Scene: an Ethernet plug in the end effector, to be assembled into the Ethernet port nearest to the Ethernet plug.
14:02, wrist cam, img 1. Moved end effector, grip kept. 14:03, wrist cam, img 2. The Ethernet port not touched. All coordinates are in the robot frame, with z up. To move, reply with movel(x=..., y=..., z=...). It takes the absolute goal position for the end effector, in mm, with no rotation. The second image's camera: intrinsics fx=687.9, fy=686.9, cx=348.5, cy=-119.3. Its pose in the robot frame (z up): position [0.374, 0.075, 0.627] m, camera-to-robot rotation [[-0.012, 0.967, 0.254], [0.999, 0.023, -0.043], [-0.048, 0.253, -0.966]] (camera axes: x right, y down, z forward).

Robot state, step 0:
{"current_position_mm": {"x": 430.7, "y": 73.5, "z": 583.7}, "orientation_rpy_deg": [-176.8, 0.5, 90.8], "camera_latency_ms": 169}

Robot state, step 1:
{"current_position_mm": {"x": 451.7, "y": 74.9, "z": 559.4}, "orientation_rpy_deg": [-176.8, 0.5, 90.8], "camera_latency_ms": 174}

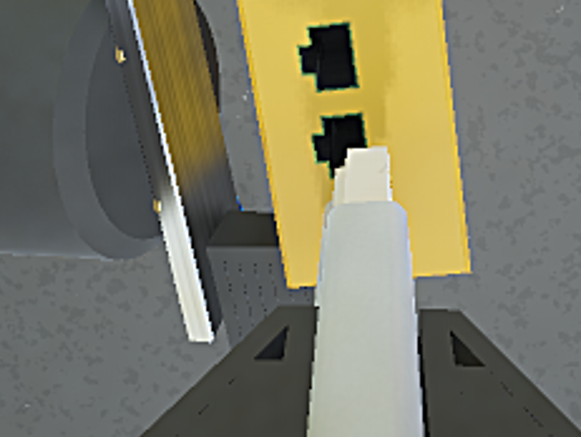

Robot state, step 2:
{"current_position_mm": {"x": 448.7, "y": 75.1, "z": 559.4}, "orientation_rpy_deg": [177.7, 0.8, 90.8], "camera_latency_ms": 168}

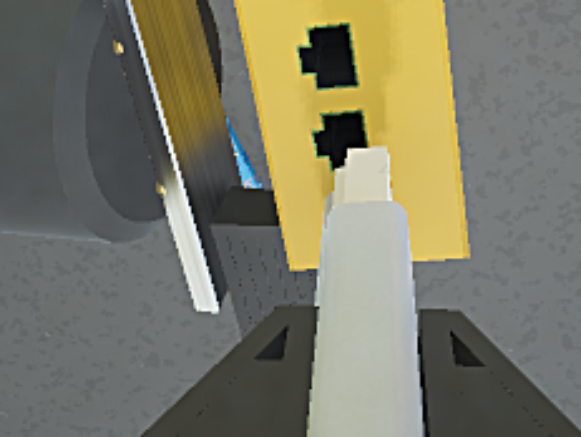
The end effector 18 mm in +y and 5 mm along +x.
movel(x=453.7, y=93.1, z=559.4)
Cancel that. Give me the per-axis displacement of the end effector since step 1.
{"x": -3.0, "y": 0.2, "z": 0.0}
